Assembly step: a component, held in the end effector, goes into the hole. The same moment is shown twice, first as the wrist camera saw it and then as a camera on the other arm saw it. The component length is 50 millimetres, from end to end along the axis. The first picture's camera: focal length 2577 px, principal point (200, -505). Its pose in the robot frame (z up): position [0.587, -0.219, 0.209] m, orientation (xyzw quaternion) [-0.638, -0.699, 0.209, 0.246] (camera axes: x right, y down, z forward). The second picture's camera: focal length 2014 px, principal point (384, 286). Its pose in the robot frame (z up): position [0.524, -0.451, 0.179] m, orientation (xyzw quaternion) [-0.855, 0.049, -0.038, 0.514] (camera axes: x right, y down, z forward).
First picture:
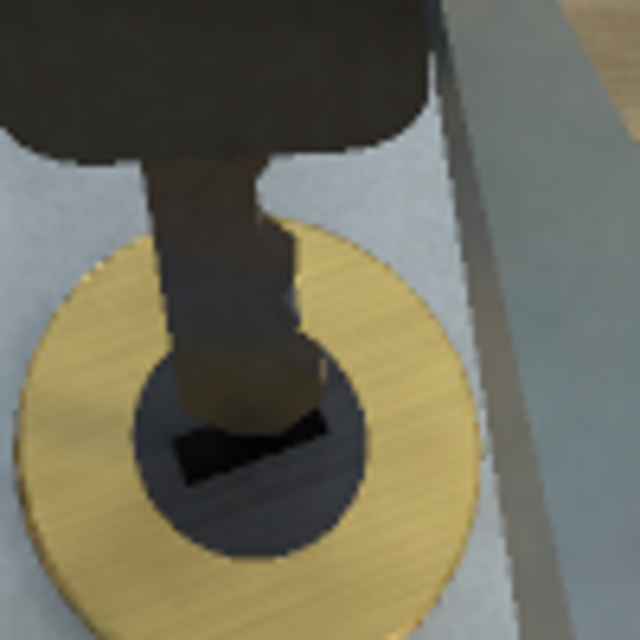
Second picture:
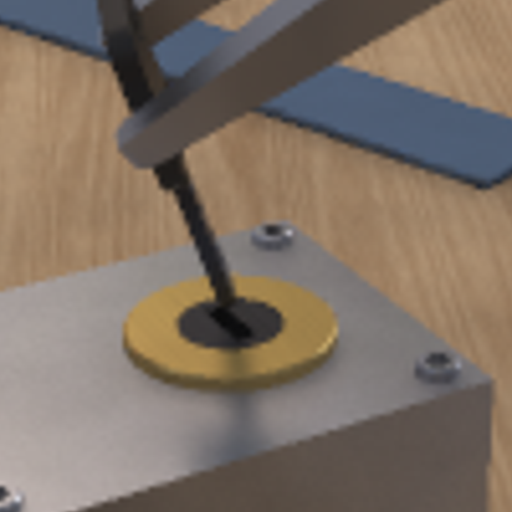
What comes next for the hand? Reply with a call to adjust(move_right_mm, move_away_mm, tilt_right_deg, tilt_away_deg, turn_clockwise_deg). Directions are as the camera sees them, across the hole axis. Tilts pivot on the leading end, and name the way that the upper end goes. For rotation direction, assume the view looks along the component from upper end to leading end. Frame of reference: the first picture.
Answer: adjust(-0.1, 0.0, 14, -14, -21)
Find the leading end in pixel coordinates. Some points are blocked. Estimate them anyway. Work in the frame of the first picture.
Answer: (256, 418)
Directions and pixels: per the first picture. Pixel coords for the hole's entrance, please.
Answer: (250, 436)
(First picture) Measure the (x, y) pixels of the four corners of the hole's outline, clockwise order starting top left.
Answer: (169, 439), (311, 387), (330, 434), (187, 487)
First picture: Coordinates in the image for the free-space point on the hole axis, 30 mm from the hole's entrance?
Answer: (301, 260)
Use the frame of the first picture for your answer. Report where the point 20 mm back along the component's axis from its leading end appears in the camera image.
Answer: (229, 209)
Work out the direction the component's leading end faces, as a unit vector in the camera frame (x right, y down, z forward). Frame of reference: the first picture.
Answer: [0.09, 0.81, 0.58]
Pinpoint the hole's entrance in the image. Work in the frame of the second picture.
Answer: (230, 323)
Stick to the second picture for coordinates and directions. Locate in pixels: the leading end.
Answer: (229, 300)
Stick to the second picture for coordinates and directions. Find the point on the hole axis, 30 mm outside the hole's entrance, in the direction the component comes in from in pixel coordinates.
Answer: (225, 123)
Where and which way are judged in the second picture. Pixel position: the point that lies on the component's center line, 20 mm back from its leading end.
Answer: (185, 189)
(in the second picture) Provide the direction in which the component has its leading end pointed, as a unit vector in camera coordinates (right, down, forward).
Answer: [0.24, 0.73, 0.63]
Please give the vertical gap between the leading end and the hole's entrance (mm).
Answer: 3
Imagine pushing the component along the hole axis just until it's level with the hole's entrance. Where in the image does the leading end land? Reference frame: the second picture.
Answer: (230, 323)
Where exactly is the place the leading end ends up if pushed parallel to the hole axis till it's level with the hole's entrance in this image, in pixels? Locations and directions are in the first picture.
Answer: (251, 436)
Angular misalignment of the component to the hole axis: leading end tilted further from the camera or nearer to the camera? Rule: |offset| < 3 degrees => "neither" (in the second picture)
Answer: further
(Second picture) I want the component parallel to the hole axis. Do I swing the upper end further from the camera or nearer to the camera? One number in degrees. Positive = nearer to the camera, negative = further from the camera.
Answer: -12
